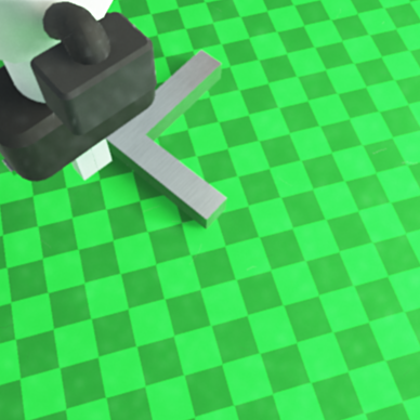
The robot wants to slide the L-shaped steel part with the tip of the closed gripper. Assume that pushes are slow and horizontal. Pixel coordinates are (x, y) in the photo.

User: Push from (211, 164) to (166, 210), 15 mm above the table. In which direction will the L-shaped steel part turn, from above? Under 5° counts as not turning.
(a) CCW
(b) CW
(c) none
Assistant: b
